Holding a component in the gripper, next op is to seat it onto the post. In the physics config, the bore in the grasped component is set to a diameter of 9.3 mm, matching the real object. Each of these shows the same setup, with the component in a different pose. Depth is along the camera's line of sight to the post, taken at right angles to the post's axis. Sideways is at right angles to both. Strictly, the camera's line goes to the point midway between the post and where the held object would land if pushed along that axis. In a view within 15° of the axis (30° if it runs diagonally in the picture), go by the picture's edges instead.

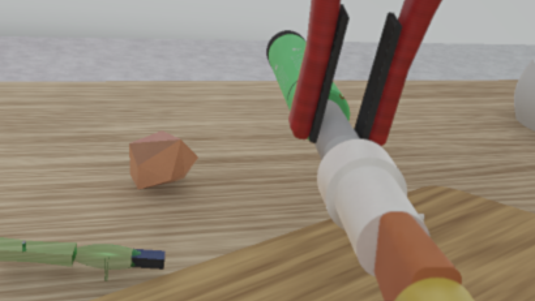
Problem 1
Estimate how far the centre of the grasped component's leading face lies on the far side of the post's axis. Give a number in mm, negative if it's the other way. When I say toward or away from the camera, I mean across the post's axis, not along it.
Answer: 0

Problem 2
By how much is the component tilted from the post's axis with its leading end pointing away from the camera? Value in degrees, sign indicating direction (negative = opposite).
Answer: 0

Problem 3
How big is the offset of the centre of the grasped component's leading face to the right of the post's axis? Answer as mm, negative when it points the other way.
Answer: 0

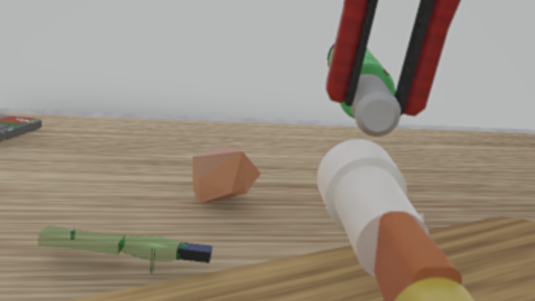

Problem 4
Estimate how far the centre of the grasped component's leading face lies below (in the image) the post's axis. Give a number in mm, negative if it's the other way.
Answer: 10

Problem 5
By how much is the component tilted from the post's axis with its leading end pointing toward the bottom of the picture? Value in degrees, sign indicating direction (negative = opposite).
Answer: -5

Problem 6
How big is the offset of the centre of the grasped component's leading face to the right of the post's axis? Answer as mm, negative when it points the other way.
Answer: -4

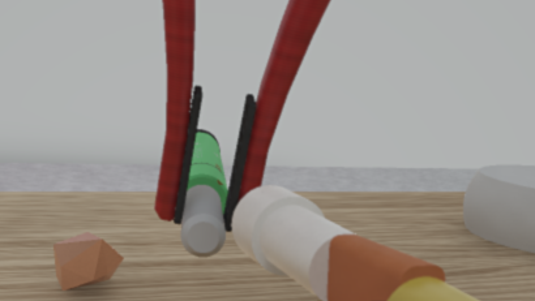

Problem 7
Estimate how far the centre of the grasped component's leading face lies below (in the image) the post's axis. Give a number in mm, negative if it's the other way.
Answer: -4

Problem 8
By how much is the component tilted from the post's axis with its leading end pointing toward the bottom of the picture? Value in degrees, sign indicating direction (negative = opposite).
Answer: 0

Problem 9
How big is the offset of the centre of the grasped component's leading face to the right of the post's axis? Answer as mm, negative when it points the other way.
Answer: 12

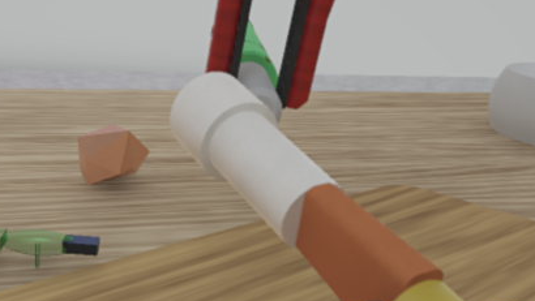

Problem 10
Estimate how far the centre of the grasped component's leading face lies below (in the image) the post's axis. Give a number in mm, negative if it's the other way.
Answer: -3

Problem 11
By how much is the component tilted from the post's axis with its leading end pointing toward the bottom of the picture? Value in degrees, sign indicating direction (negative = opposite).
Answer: -17

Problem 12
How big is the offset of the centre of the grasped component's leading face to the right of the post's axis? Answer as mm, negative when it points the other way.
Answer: -10

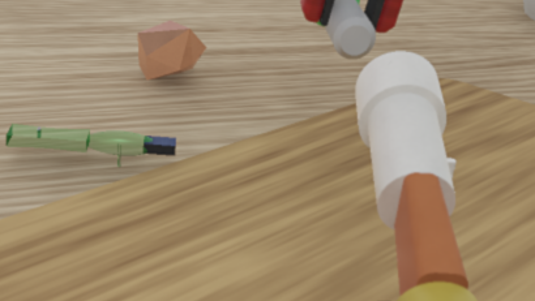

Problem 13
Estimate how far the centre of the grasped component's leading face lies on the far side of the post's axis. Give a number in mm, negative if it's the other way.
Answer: 1

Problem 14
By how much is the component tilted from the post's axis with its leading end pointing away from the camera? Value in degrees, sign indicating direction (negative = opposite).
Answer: -6

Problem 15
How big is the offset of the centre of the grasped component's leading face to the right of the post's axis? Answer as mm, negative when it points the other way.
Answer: 2

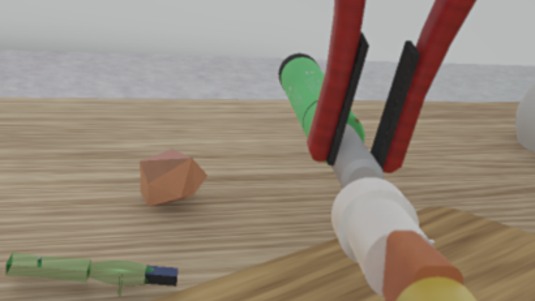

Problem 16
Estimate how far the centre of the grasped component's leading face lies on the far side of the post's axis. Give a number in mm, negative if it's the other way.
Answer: 1

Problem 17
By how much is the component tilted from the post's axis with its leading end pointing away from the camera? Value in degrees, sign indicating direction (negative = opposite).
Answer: 7

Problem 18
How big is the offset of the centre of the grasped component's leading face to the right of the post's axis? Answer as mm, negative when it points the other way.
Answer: -2

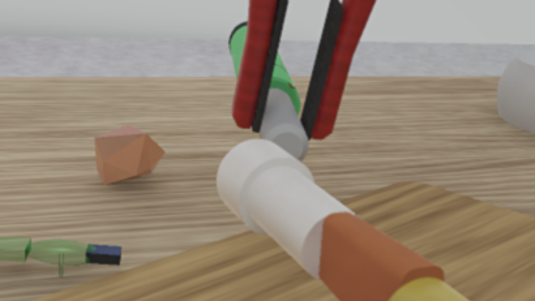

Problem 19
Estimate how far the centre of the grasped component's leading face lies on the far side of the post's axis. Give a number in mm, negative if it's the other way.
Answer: 1

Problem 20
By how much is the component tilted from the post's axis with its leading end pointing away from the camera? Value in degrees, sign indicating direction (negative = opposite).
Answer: -6

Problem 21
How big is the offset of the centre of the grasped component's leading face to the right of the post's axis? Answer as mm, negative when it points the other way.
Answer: -7

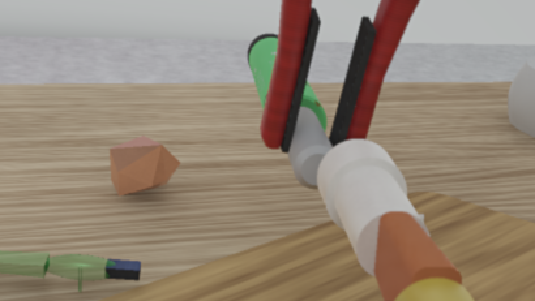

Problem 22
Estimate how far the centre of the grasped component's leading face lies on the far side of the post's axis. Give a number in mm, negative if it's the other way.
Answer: 3

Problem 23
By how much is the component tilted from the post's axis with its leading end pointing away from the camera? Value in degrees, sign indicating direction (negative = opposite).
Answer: 0

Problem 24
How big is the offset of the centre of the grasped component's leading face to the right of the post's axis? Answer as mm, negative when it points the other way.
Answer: 6
